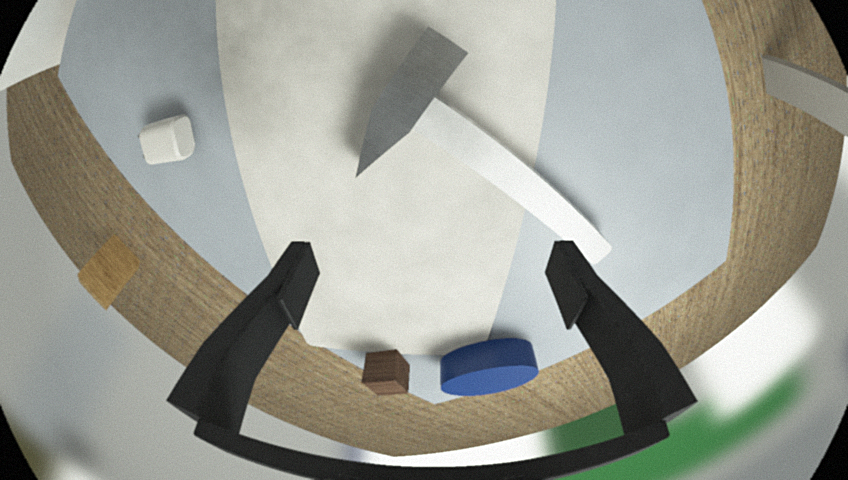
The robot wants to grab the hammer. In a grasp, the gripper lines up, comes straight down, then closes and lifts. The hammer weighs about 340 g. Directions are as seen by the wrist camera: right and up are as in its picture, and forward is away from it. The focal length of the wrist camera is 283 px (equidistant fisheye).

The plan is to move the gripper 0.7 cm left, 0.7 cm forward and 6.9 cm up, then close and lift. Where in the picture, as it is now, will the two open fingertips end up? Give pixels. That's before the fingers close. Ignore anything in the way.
(315, 121) and (522, 117)

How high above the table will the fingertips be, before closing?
2.8 cm

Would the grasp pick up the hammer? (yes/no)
no
